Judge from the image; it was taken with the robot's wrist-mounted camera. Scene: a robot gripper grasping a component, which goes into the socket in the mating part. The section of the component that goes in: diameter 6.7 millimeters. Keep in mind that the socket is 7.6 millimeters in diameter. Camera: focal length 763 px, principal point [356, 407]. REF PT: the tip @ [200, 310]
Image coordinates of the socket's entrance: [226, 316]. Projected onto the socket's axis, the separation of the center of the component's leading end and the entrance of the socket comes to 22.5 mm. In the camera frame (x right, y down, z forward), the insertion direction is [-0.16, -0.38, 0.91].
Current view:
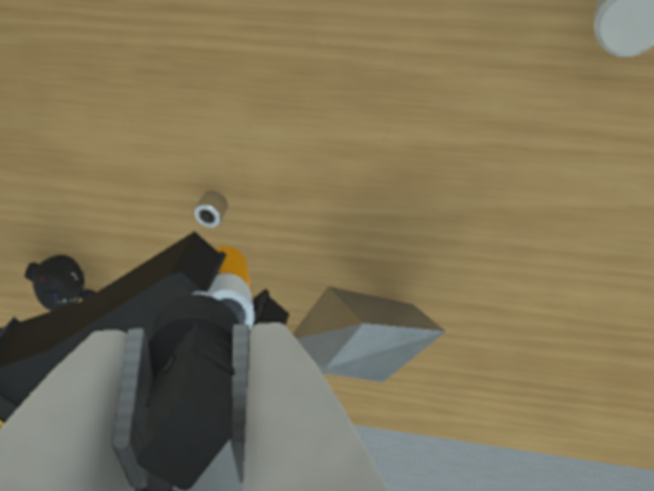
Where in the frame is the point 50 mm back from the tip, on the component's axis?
[185, 441]
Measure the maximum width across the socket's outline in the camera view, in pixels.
39 px
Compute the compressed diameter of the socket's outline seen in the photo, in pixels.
37 px
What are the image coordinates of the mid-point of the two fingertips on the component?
[195, 349]
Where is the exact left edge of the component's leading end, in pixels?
[180, 311]
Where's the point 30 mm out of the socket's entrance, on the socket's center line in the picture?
[227, 367]
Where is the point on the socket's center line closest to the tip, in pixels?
[227, 352]
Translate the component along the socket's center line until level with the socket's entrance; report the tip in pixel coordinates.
[204, 280]
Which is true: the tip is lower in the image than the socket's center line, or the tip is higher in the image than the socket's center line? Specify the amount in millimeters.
Higher, 7.5 mm
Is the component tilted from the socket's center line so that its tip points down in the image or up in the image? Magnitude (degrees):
Up, 1°
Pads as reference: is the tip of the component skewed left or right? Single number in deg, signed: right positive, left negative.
-5
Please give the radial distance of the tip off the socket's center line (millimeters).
8.5 mm
